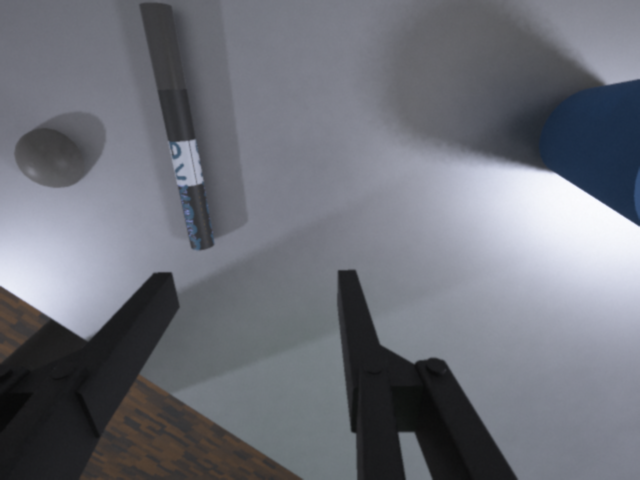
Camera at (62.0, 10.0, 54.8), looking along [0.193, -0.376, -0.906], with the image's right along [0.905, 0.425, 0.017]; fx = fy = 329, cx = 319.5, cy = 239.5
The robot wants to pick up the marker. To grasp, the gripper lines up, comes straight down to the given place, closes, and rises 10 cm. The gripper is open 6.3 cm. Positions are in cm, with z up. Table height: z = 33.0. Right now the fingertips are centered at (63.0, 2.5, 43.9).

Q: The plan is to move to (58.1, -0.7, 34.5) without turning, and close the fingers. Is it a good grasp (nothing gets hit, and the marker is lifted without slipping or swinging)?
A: No

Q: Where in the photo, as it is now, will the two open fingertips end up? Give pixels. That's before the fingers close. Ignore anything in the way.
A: (143, 221) and (239, 220)
